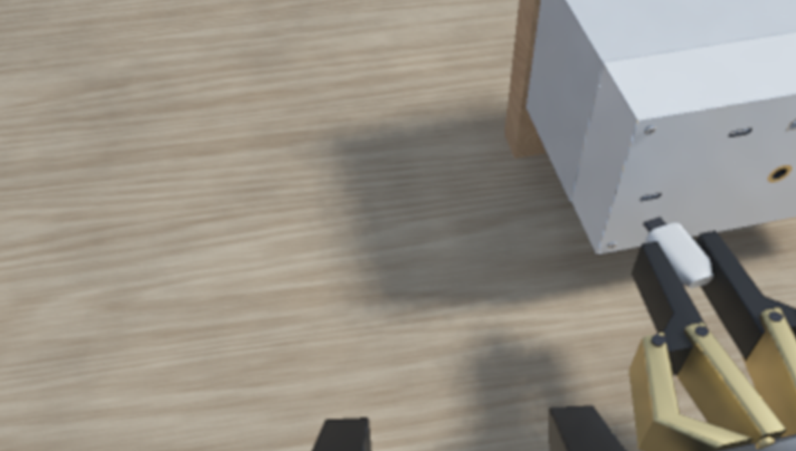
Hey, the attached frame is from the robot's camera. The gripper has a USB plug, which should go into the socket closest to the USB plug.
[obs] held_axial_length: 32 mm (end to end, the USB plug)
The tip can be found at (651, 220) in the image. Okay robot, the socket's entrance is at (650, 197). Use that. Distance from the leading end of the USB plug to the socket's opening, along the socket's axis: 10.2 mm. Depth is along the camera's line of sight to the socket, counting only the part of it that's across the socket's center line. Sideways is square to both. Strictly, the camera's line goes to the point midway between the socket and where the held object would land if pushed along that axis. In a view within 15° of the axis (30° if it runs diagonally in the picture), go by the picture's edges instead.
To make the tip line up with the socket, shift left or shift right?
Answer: right

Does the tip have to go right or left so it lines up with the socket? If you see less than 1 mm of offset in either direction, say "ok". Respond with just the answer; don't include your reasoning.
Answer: right

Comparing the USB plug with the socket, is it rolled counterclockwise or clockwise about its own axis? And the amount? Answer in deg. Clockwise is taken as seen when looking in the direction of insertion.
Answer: Hard to tell from this view: probably between 25° clockwise and 11° counterclockwise. A closer look or another angle would help.

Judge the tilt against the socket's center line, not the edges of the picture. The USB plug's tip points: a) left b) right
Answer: a

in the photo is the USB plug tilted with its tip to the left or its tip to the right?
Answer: left

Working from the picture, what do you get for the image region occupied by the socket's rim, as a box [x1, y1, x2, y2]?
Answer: [640, 193, 661, 200]

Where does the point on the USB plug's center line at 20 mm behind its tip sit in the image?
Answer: (681, 257)

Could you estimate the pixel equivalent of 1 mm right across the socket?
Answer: 2.7

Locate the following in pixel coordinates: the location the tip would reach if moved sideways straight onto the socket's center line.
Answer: (661, 216)

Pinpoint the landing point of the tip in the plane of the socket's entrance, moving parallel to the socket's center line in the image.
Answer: (641, 201)

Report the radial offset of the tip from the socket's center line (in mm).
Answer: 3.9 mm
